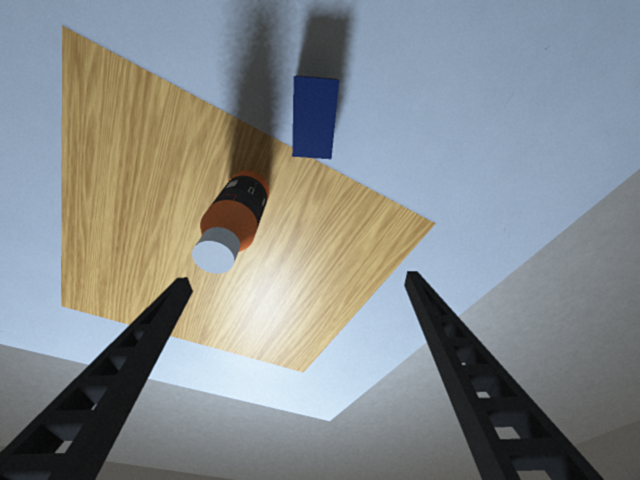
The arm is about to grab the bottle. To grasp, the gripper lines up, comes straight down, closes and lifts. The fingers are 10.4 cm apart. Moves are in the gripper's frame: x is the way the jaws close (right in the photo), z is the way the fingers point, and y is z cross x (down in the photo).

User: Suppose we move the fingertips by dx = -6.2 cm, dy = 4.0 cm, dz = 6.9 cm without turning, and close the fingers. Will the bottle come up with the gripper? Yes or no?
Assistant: No

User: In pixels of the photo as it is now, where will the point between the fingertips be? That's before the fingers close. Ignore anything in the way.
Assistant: (227, 261)

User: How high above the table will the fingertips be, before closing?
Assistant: 9.9 cm

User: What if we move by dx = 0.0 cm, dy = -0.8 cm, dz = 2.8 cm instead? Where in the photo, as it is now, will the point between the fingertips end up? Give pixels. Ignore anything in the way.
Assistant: (299, 236)

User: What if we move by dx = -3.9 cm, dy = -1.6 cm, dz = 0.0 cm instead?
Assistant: (209, 258)
